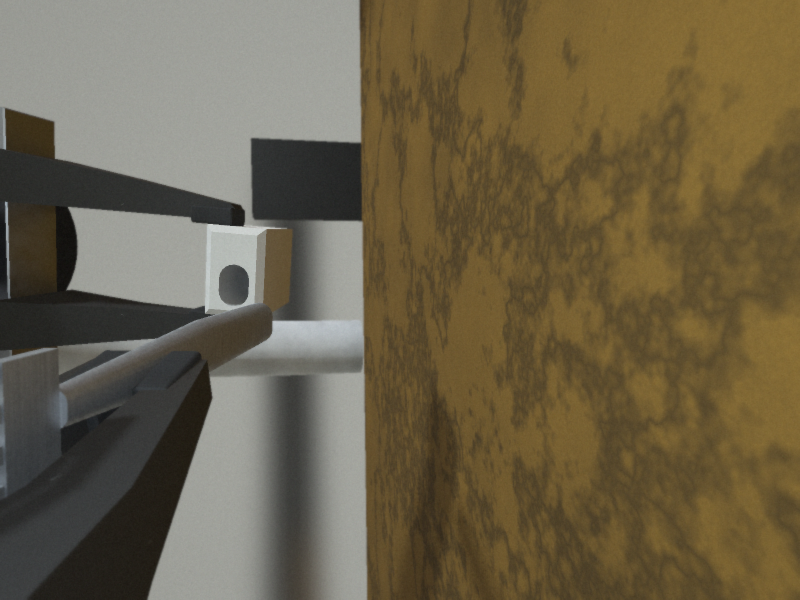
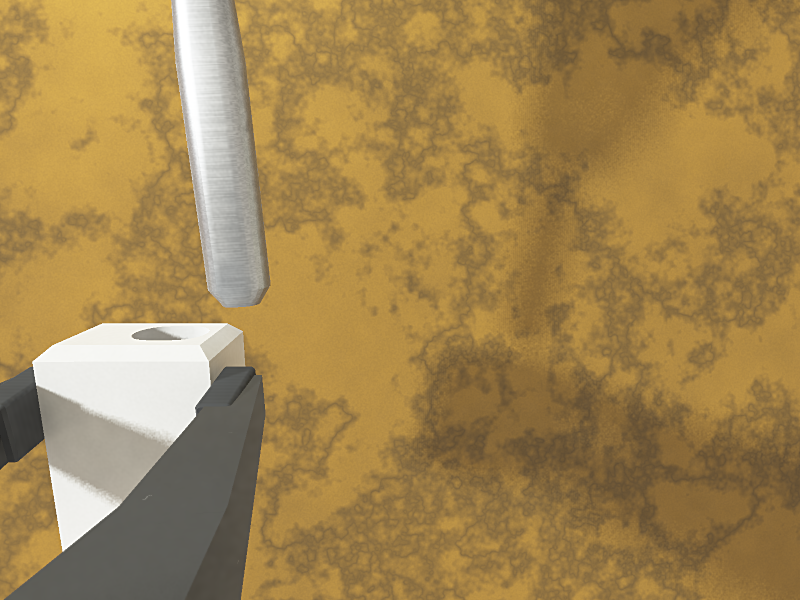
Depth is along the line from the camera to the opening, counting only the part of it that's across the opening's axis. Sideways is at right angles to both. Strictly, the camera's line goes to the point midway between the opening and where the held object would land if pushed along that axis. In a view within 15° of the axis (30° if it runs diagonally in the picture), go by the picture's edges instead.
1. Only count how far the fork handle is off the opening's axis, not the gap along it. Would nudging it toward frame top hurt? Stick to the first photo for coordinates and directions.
No
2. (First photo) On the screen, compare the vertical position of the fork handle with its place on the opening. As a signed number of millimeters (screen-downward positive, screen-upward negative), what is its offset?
+16 mm
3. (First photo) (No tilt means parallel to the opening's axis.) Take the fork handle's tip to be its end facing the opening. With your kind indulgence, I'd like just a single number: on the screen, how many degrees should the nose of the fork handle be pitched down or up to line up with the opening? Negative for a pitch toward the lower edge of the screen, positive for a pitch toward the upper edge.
+3°
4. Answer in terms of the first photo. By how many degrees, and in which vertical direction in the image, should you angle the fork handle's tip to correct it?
3° up
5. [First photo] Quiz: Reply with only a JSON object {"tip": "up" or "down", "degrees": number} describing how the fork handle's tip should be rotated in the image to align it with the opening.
{"tip": "up", "degrees": 3}
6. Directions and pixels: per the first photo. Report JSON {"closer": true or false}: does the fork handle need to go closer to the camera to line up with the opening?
{"closer": false}
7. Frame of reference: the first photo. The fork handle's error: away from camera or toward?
Toward the camera.
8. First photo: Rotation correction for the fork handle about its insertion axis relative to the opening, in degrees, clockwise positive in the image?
+3
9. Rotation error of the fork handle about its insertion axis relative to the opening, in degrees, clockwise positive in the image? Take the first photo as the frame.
-3
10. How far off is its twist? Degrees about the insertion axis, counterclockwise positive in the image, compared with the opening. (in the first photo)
+3
